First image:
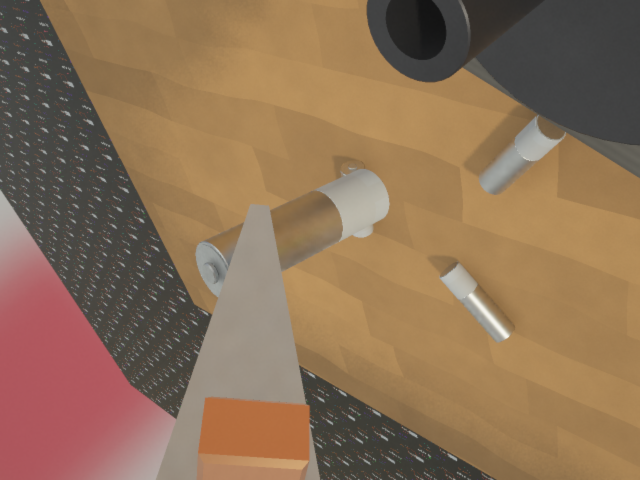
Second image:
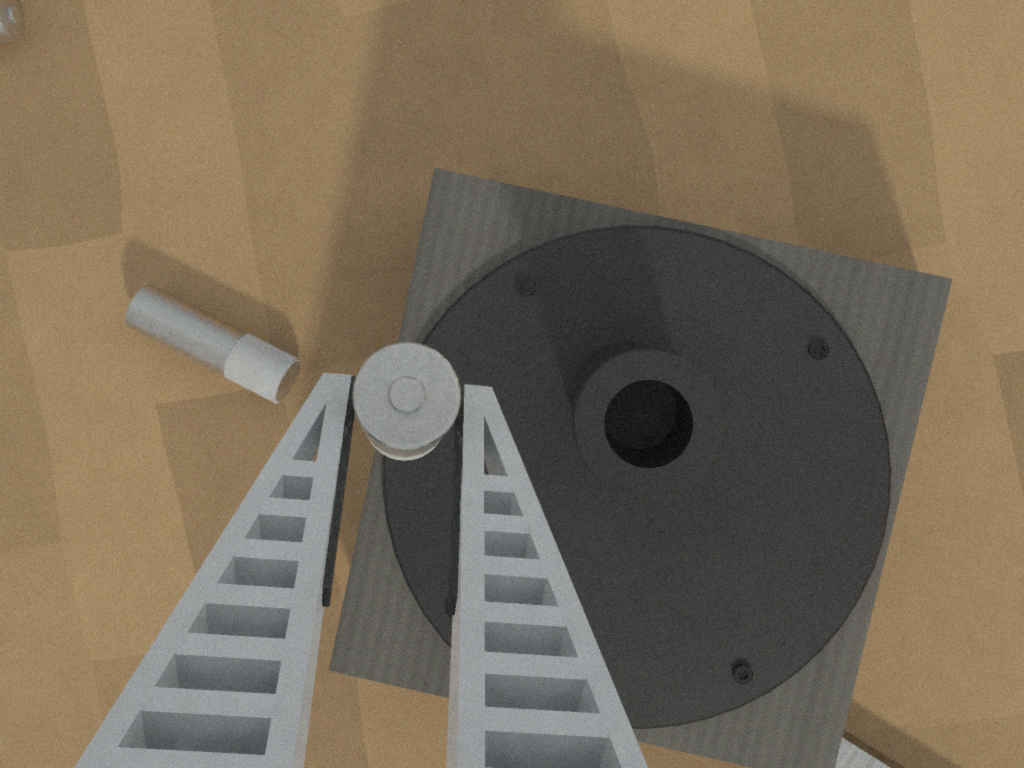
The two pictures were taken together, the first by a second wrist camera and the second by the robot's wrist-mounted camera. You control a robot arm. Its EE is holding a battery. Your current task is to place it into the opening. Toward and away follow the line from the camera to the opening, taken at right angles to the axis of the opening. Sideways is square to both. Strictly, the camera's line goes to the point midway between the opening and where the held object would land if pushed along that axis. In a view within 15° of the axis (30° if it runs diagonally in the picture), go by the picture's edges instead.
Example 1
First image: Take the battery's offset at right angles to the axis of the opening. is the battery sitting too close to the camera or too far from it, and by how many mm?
too far from the camera, 35.4 mm
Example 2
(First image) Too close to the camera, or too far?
Too far.
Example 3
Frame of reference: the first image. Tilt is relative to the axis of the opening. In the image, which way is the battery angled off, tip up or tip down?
Tip down
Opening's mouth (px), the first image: (415, 26)
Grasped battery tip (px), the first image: (370, 194)
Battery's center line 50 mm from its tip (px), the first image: (213, 271)
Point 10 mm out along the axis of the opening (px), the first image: (389, 44)
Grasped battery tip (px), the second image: (404, 419)
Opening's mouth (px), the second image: (648, 424)
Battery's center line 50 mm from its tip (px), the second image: (406, 395)
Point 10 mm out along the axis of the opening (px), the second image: (652, 429)
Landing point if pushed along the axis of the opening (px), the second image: (413, 413)
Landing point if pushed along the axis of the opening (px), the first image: (396, 171)
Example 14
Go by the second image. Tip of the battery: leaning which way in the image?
Left
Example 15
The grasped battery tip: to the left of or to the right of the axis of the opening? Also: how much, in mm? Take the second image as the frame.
Left, 43.2 mm
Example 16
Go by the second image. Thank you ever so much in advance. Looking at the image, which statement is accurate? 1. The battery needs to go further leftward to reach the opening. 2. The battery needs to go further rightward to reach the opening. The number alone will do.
2
